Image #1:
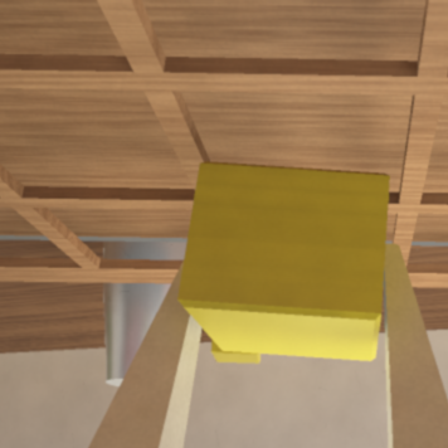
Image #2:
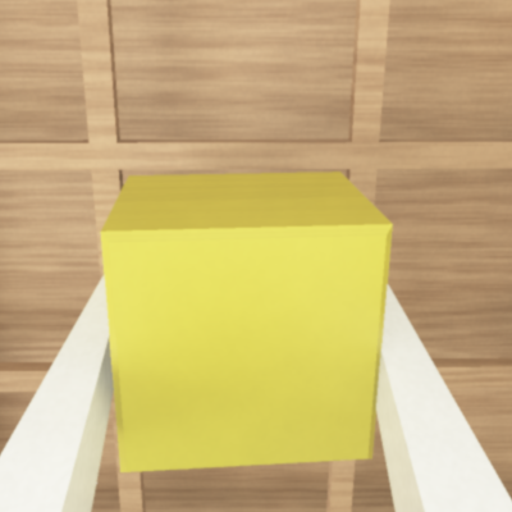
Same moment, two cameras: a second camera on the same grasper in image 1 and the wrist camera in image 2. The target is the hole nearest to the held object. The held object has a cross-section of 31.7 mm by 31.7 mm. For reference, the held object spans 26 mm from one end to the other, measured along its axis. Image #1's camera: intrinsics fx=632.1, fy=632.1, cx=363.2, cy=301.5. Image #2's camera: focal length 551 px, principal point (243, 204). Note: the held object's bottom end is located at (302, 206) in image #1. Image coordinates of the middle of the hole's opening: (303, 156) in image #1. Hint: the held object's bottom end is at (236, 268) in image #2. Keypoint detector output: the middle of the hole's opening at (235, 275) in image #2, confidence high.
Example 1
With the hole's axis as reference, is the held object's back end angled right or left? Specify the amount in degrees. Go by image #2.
3 degrees right
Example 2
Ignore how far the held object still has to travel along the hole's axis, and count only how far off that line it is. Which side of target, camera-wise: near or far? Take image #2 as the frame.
Near.
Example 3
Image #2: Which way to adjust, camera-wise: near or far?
Far.
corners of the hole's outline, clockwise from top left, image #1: (171, 90), (415, 94), (399, 204), (221, 201)
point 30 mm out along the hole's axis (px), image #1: (296, 310)
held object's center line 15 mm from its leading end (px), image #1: (295, 280)
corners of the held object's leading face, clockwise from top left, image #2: (136, 179), (332, 176), (324, 346), (146, 353)
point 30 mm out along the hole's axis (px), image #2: (235, 377)
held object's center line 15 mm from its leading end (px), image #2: (242, 314)
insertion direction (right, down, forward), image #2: [-0.02, -0.30, 0.95]
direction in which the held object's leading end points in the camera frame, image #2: [-0.07, -0.30, 0.95]
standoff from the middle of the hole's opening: 8.0 mm
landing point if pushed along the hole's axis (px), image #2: (235, 249)
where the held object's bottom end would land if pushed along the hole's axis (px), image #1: (304, 169)
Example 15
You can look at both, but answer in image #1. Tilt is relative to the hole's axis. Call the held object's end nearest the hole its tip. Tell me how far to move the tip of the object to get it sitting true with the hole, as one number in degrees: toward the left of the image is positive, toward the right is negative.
3°
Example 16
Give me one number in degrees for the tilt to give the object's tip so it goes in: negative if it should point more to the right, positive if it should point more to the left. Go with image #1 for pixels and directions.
+3°
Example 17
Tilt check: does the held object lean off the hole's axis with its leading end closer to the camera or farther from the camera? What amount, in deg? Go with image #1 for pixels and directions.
0 degrees
